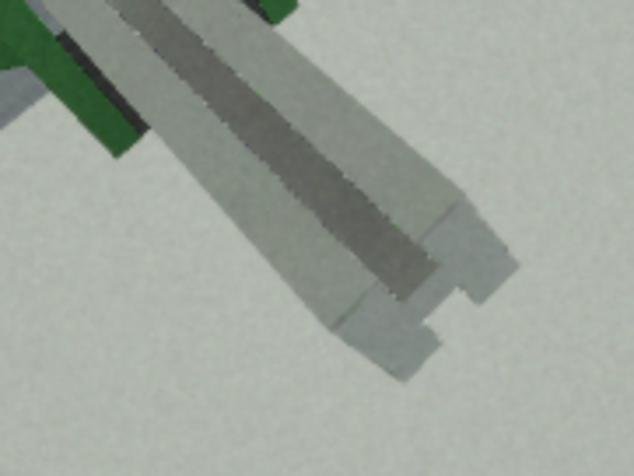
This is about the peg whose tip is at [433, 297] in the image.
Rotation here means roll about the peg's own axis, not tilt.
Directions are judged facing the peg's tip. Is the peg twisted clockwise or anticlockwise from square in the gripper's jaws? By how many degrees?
Anticlockwise, 8 degrees

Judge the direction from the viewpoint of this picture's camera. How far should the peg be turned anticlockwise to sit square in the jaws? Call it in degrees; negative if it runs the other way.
-8

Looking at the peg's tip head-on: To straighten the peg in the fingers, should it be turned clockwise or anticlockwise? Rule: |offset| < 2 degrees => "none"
Clockwise
